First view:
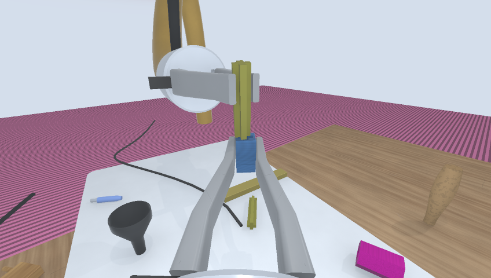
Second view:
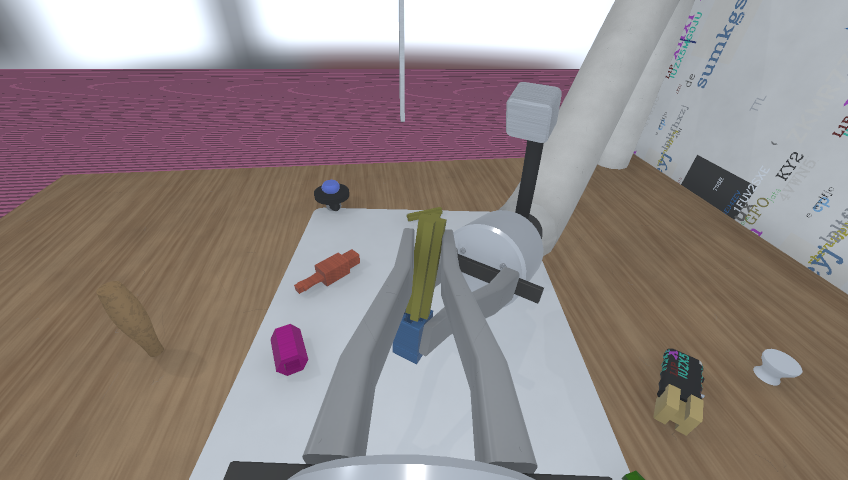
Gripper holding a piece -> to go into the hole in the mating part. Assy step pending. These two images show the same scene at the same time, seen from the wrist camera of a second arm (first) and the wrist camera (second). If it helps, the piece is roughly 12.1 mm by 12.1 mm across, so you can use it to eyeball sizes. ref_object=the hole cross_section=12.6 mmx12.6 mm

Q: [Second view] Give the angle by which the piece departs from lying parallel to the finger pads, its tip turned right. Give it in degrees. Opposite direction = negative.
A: -7
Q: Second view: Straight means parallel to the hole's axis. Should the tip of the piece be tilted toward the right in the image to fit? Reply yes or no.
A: yes
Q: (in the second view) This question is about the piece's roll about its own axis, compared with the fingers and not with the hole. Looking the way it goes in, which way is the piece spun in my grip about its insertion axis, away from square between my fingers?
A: Clockwise
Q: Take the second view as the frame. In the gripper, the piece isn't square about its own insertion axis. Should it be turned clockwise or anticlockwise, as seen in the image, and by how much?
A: anticlockwise, 16°
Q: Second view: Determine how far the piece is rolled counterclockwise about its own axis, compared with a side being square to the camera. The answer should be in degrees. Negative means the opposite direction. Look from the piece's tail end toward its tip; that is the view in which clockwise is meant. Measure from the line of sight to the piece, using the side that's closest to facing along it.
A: -13
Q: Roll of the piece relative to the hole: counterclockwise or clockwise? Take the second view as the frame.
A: Counterclockwise
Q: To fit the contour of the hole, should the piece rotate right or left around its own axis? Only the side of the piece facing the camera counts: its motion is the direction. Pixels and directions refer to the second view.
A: Left
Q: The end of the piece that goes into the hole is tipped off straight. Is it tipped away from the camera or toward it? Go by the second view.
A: toward
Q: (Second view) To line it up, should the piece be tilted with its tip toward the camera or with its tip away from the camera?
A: Tilt it 8° with its tip away from the camera.
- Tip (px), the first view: (242, 135)
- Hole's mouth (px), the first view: (245, 136)
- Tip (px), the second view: (417, 313)
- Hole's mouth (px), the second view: (413, 313)
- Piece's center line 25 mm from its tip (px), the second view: (423, 274)
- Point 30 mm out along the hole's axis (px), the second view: (415, 270)
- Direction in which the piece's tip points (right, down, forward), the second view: [-0.13, 0.88, 0.45]
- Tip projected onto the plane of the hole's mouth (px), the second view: (417, 315)
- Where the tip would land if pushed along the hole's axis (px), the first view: (242, 136)
